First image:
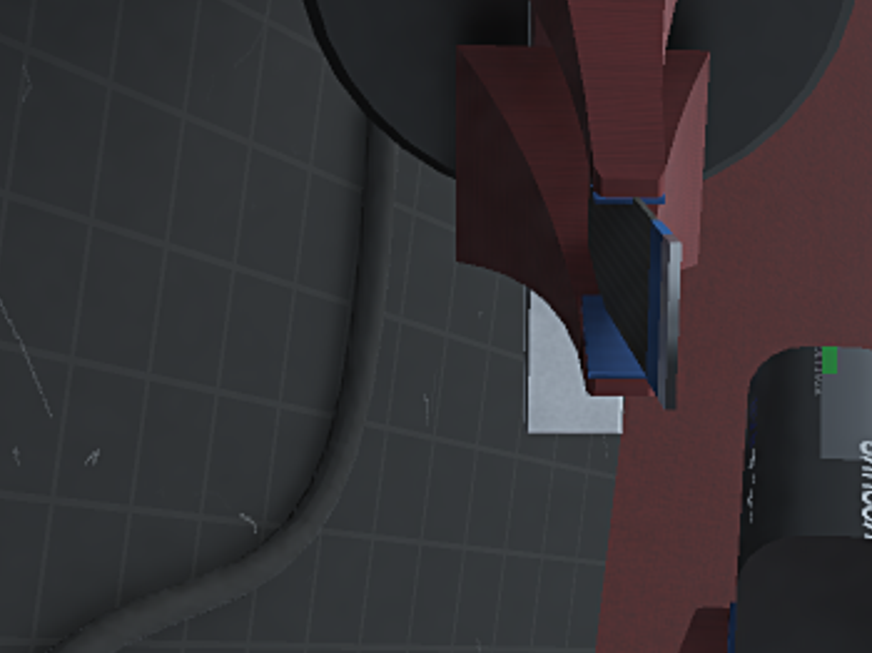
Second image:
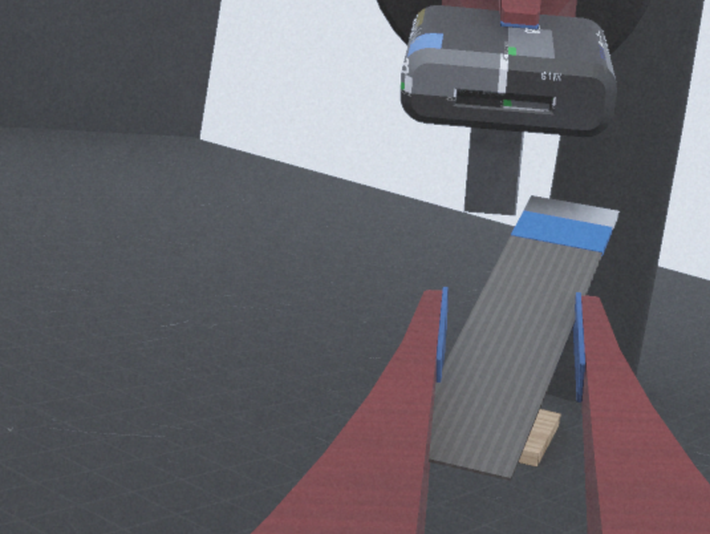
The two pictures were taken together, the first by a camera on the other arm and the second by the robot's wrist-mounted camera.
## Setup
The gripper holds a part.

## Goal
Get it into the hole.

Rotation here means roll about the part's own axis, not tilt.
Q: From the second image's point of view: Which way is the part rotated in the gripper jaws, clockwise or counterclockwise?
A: Counterclockwise
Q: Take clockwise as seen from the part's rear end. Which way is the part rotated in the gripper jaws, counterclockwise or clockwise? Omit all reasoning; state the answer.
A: Counterclockwise
